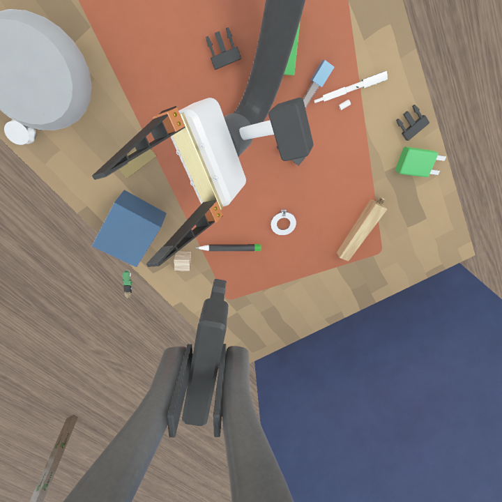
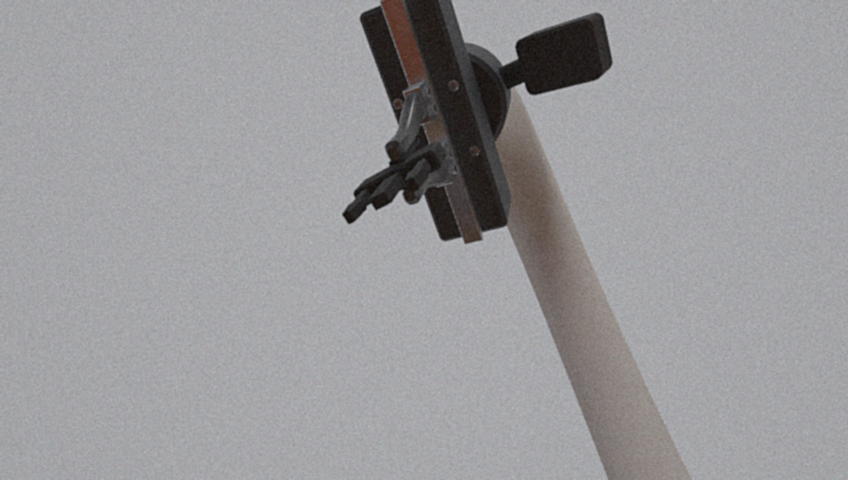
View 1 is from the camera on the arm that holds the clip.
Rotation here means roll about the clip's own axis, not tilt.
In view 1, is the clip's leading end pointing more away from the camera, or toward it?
Away
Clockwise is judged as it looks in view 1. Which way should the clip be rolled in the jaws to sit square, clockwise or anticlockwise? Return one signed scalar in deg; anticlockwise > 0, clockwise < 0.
11
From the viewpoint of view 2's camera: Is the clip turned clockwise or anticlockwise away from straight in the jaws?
Anticlockwise
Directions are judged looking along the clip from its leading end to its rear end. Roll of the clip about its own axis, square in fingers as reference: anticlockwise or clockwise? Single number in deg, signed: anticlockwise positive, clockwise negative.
11
